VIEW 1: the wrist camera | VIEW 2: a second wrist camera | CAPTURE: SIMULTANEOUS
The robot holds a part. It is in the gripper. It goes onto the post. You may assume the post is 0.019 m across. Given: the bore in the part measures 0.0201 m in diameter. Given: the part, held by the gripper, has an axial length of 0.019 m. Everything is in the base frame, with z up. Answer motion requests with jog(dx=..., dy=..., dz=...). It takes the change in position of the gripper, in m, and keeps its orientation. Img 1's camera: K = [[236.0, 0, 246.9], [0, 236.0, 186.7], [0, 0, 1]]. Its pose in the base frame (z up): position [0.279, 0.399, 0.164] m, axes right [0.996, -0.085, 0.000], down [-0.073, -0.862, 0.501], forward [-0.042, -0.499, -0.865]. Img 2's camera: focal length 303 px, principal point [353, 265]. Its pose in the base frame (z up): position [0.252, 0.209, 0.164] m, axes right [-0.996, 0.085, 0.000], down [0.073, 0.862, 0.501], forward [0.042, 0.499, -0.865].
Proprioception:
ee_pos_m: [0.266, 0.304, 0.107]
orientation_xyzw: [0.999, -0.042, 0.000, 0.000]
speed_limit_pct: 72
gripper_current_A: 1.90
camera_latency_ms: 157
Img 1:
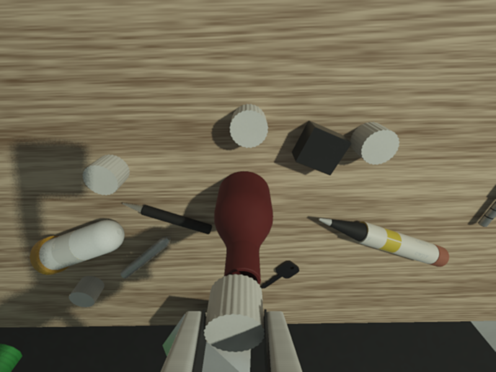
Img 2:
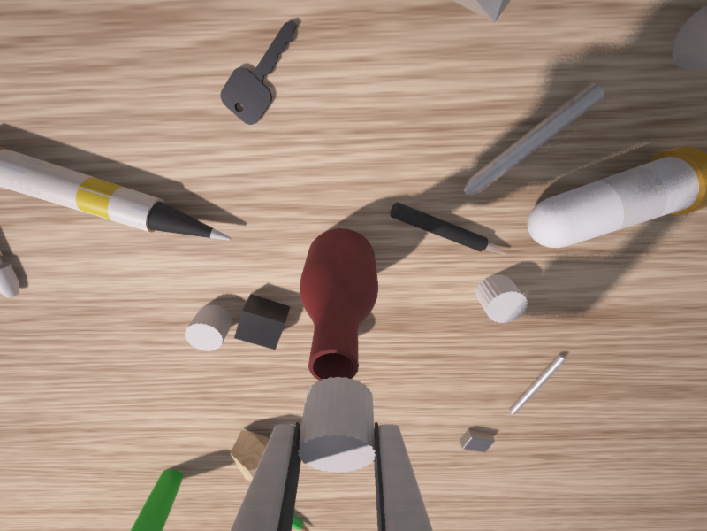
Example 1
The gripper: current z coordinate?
0.107 m

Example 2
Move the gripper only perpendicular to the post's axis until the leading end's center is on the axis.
jog(dx=0.002, dy=-0.004, dz=0.000)
